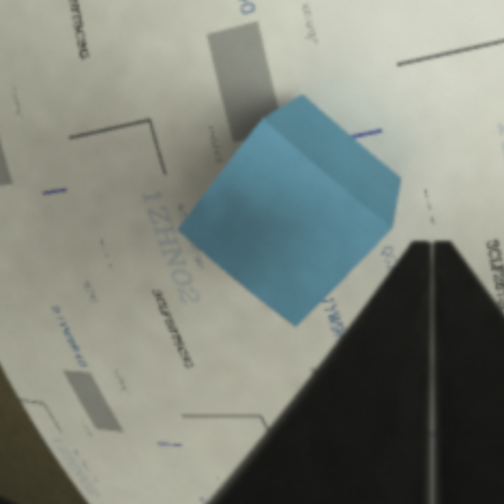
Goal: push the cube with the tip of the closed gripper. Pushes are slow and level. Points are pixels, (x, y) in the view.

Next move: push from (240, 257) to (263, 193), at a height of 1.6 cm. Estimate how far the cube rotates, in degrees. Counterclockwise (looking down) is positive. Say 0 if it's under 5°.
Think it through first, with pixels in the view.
In the view, it goes mostly up.
The center of mass is at (297, 203). Projected to the push's height, it's at (304, 193).
The push's line passes left of the center of mass.
Pushing up, left of the center of mass, turns it clockwise.
Answer: -25
